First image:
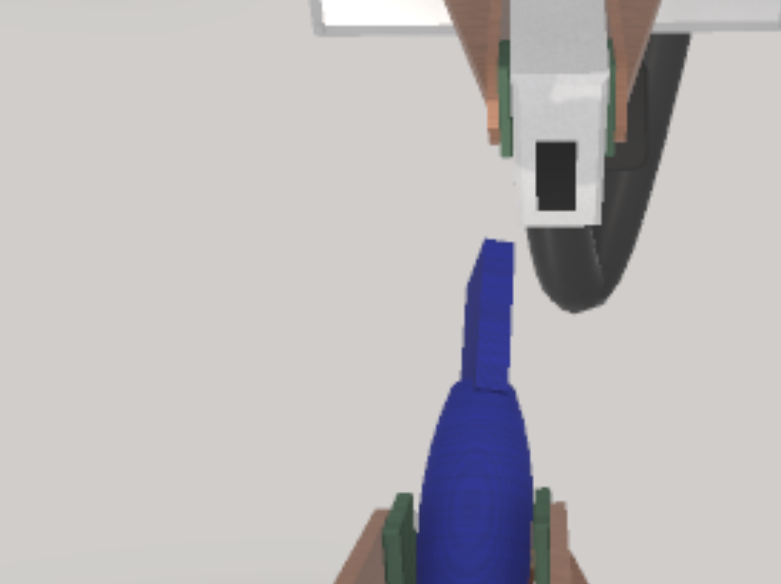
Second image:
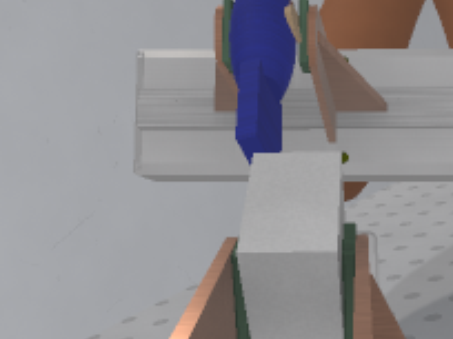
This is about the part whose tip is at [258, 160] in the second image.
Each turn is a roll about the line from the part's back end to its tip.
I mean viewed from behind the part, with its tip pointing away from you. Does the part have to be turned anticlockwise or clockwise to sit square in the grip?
anticlockwise

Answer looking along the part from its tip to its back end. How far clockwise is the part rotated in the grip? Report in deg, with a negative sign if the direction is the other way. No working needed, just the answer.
-15

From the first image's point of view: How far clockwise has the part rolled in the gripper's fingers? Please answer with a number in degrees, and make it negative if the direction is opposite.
15

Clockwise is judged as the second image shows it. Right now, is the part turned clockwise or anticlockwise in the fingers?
anticlockwise
